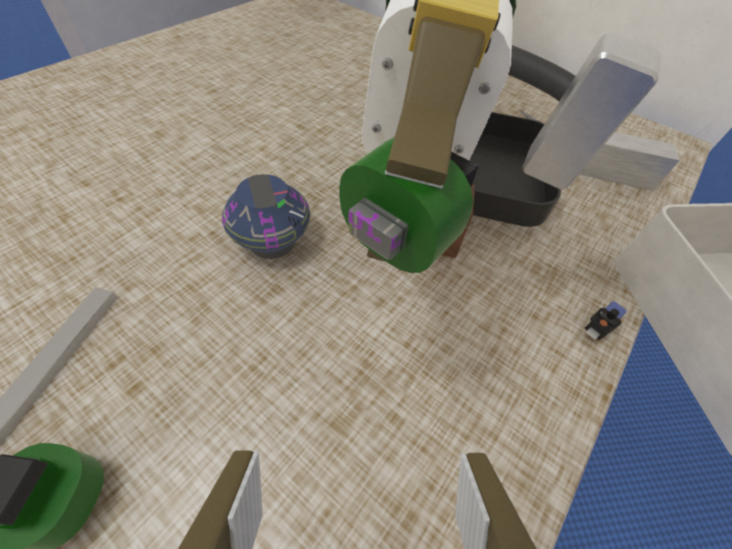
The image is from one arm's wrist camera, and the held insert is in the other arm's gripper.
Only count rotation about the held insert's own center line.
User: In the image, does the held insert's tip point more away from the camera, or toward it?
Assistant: toward
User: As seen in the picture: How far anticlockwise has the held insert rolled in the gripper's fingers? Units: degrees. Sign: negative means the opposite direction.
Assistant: +7
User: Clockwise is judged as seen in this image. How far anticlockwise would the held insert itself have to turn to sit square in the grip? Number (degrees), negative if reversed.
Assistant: -7
